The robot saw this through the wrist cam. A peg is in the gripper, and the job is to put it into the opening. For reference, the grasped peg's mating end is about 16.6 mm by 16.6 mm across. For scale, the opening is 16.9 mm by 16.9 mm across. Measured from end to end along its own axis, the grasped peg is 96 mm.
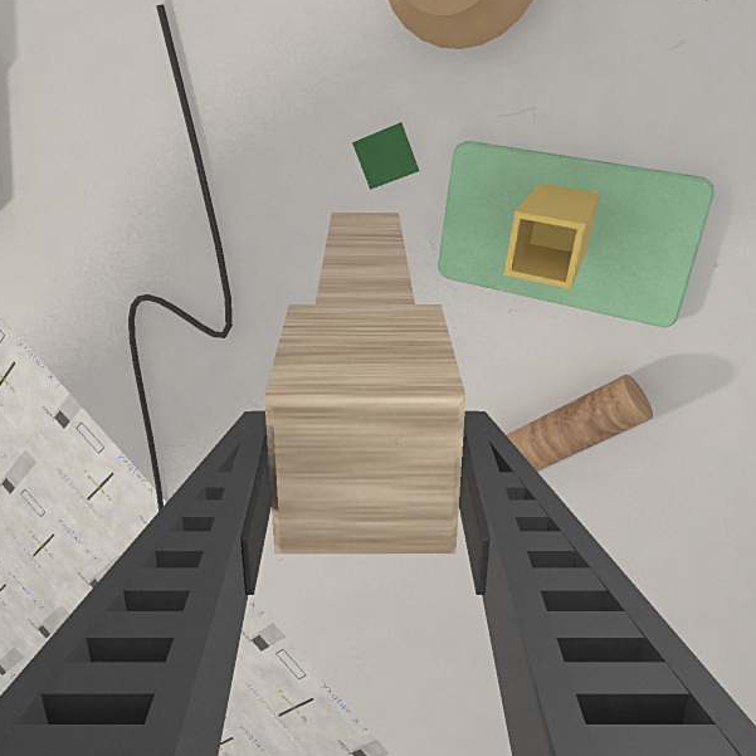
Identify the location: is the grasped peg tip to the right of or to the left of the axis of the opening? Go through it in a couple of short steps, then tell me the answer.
Tip at (365, 244), opening at (542, 250)
Gap along the axis ≈ 52.0 mm
Pushed straight in, it lands at (429, 202)
Its miss has a component of 116.6 px left
Scale that way ≈ 3.19 px/mm
Offset = 116.6 / 3.19 = 36.6 mm
Final answer: left

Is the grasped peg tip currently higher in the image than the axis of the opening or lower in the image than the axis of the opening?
higher

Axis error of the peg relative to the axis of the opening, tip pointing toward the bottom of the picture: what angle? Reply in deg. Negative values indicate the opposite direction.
-1

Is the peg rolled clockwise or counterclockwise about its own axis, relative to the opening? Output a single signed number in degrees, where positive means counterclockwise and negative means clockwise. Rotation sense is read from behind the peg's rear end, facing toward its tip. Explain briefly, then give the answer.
Across its tip, its midline runs from (332, 244) to (398, 244)
Matched to the opening, that would run from (332, 241) to (397, 247)
So it's rolled about 5° counterclockwise
Final answer: 5

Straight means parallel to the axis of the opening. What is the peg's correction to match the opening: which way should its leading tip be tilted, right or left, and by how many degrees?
Right, 23 degrees

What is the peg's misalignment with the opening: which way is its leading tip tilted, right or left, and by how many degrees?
Left, 23 degrees
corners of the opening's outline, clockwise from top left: (520, 218), (576, 229), (565, 282), (510, 270)
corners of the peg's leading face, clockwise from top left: (331, 212), (398, 212), (397, 275), (332, 275)
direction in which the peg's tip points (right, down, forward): [0.00, -0.37, 0.93]
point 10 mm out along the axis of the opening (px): (537, 260)
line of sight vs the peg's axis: 17°
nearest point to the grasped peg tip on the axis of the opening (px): (506, 308)
